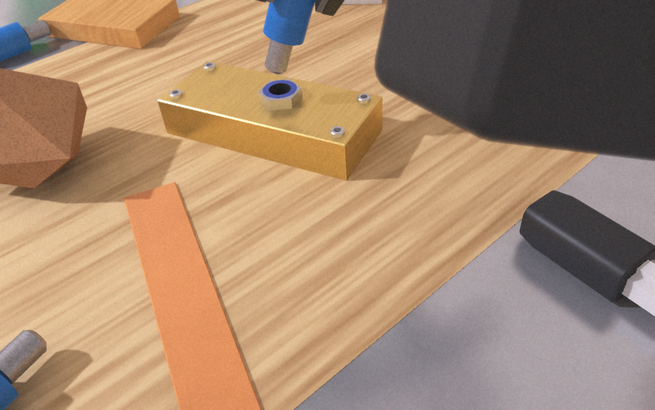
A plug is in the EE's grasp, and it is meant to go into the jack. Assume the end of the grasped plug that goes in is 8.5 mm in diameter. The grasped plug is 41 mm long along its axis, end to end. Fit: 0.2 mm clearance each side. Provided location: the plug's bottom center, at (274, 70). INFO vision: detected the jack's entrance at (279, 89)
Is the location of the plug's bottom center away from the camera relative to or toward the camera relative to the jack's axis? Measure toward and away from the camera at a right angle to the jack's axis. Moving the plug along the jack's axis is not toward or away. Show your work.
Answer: Bottom at (274, 70), jack at (279, 89)
Gap along the axis ≈ 9.9 mm
Pushed straight in, it lands at (277, 92)
Its miss has a component of 3.6 px toward the camera
Scale that way ≈ 1.32 px/mm
Offset = 3.6 / 1.32 = 2.7 mm
=> Toward
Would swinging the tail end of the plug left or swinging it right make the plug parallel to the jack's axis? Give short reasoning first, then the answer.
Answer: Bottom at (274, 70)
20 mm back along its center line: (287, 20)
If it were straight, that would be at (267, 19)
The difference has a component of 19.5 px right
At about 2.8 px/mm, that's 19.5 / 2.8 = 7.0 mm
Its tail end leans asin(7.0 / 20) = 20° that way, so its bottom points left
=> Left
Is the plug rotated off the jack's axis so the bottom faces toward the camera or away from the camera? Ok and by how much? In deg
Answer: Toward, 2°
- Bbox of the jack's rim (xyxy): [268, 83, 290, 95]
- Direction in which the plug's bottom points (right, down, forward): [-0.29, 0.77, 0.58]
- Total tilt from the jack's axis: 20°
